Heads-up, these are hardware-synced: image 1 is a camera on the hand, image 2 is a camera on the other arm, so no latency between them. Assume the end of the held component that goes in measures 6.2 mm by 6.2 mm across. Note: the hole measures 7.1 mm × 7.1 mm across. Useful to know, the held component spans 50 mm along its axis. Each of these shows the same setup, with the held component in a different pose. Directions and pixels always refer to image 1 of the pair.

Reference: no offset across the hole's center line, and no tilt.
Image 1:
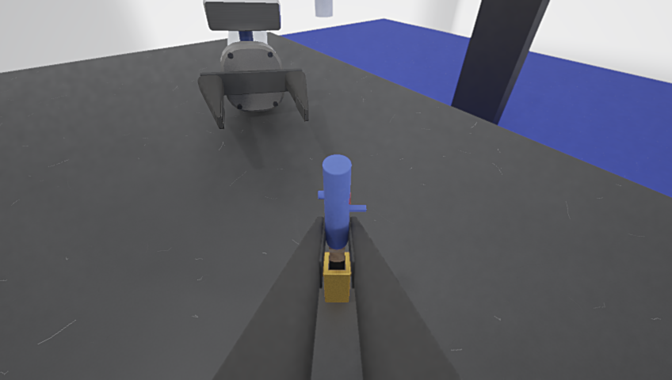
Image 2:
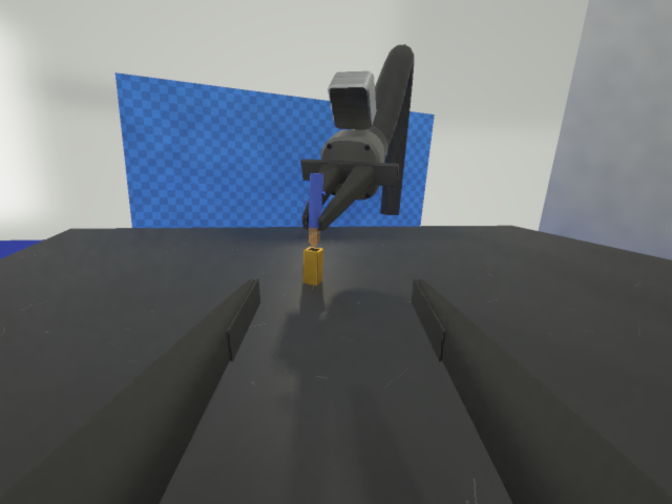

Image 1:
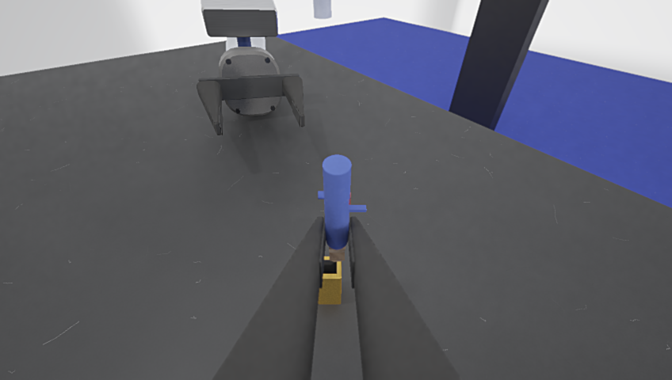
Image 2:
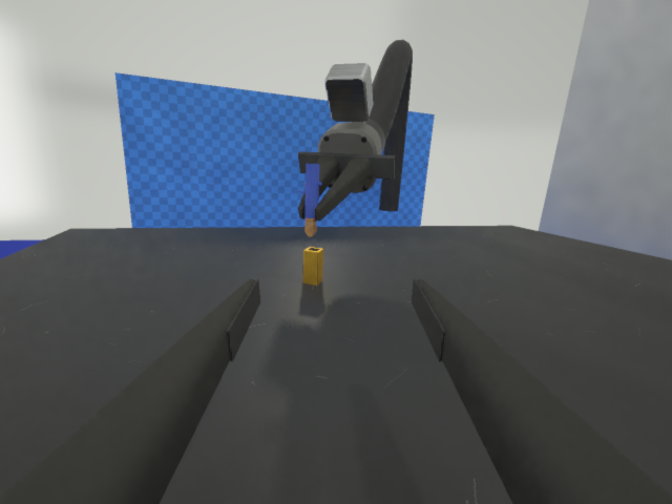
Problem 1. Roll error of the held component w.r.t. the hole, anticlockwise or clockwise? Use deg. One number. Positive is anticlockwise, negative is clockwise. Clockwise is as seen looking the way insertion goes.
0
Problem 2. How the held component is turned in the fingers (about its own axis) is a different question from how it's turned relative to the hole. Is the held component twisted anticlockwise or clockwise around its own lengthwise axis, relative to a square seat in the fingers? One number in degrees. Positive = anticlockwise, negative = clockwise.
0
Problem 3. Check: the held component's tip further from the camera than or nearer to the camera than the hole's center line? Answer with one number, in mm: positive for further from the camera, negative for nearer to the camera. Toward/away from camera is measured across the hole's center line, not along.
-2
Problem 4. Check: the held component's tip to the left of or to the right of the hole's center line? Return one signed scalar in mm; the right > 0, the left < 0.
4
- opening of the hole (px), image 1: (328, 266)

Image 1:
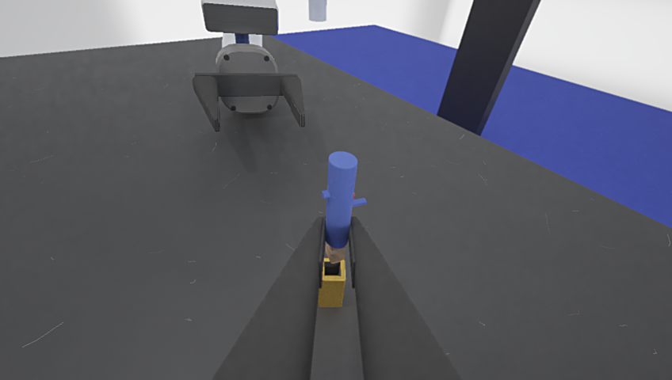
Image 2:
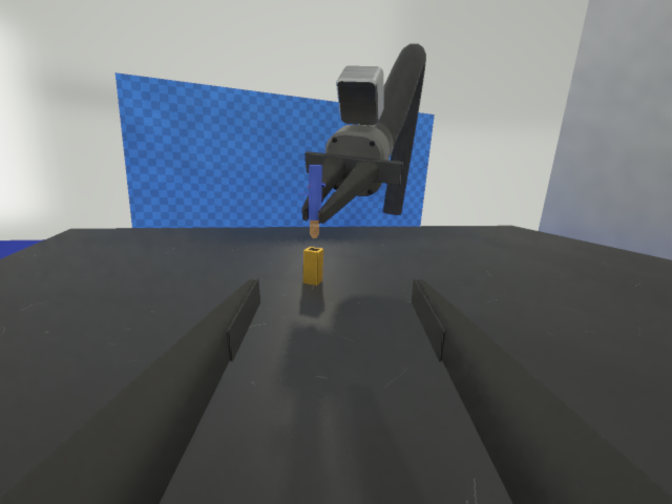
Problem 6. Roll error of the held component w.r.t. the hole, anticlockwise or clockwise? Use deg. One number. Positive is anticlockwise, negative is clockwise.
19
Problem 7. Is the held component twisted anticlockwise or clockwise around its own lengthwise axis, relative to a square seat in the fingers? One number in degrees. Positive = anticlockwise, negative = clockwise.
20
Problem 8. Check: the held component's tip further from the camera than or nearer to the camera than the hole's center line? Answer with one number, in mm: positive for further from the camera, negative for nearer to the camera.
-1
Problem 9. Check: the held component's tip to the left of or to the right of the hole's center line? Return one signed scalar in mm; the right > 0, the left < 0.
1
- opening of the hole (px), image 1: (332, 268)

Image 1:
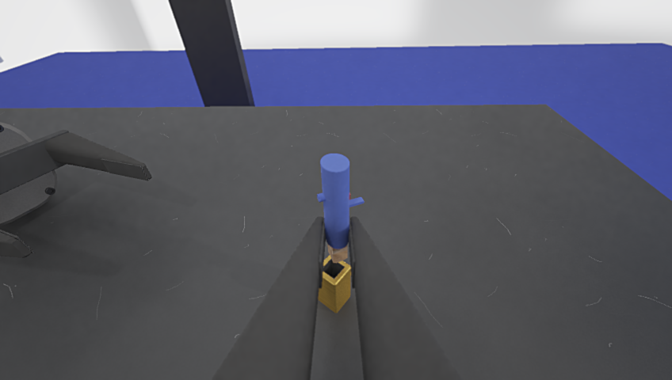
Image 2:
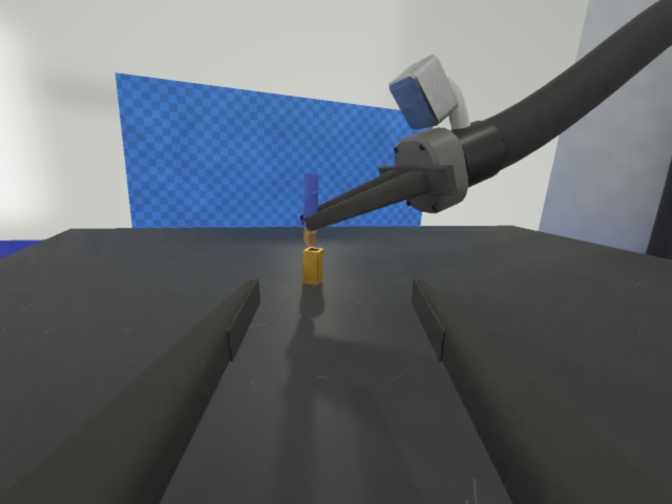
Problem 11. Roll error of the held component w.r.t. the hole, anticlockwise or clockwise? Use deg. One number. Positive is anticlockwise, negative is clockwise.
-30
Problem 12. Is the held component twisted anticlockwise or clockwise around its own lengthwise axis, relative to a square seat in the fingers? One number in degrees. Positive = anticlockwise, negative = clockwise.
21
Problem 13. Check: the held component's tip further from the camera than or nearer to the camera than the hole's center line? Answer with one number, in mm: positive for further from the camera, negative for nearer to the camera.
2
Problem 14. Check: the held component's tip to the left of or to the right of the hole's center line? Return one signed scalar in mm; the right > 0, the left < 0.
2
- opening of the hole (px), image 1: (332, 268)

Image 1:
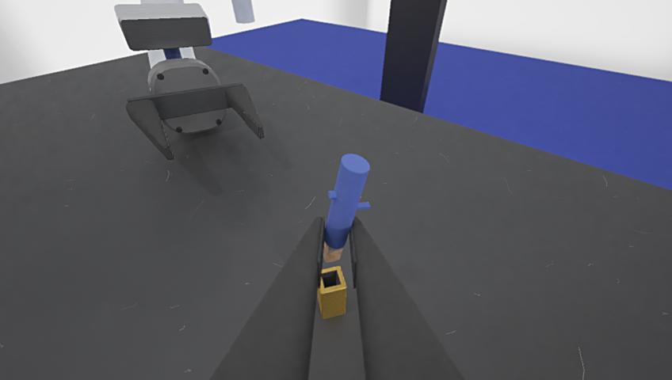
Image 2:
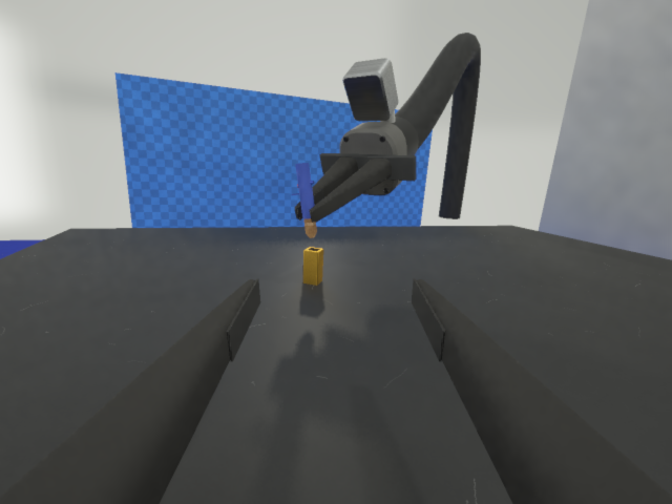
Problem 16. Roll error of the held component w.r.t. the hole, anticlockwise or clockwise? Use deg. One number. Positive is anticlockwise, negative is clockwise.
3
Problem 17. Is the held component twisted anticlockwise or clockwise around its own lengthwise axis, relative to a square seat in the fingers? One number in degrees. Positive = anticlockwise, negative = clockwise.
18
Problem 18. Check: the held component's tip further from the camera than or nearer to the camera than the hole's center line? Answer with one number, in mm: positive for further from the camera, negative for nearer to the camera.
4
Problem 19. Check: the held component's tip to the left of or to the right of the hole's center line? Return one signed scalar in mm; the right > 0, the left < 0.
-1
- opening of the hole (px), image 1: (330, 278)

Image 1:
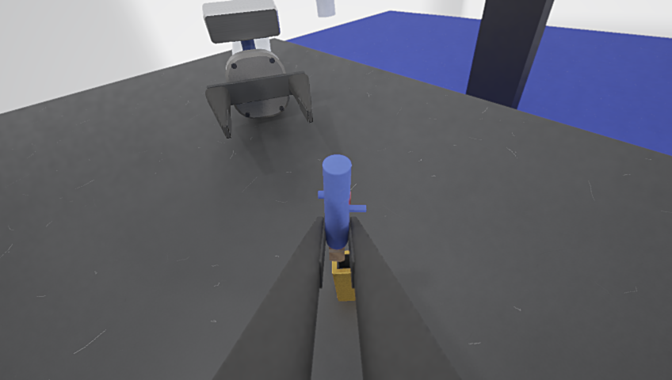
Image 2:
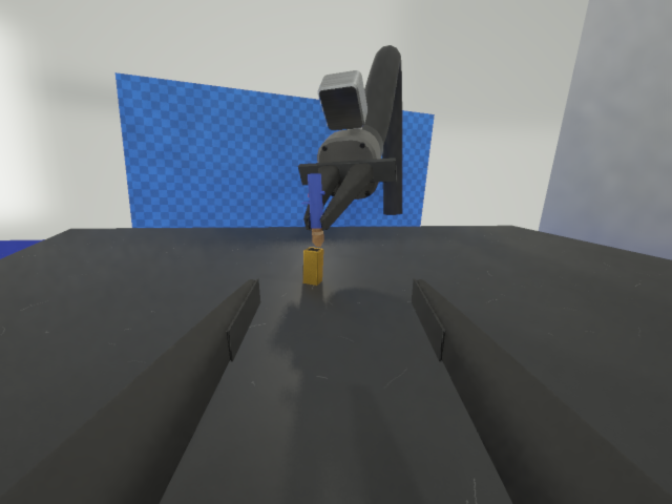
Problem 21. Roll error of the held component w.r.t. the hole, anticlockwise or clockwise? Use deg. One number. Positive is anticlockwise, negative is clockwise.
-1
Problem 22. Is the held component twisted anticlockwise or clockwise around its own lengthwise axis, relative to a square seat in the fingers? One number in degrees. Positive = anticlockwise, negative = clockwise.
-1
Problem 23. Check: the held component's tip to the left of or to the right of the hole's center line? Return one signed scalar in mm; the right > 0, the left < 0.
-3
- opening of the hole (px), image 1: (345, 261)
